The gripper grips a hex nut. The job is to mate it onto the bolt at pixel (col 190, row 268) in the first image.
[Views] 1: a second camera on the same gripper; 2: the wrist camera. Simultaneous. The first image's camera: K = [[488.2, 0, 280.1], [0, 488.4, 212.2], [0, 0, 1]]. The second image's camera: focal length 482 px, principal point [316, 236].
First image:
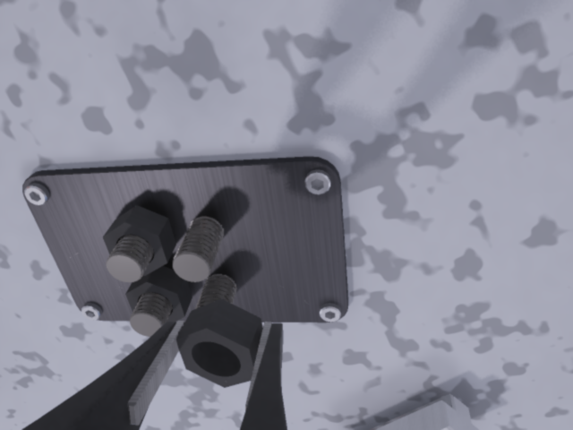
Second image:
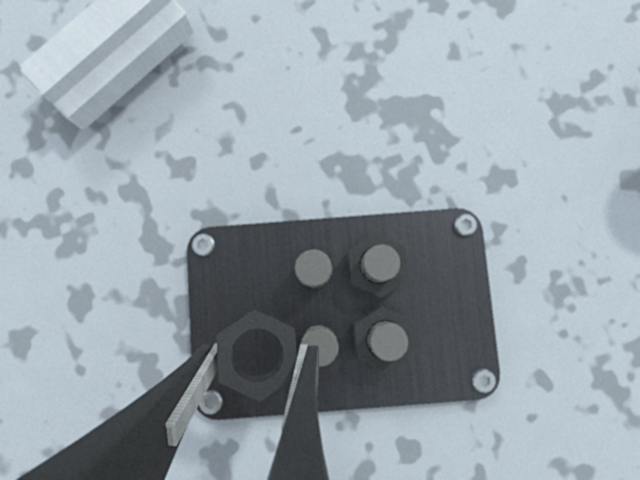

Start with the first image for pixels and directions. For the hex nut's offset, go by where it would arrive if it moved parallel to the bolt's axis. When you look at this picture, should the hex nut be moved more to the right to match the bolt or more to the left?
left
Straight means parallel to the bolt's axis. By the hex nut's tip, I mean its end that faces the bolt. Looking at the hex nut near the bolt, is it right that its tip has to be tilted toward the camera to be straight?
No
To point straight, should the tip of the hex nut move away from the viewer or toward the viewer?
away
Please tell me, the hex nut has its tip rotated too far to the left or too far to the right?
Too far to the right.
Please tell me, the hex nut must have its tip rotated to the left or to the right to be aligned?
To the left.
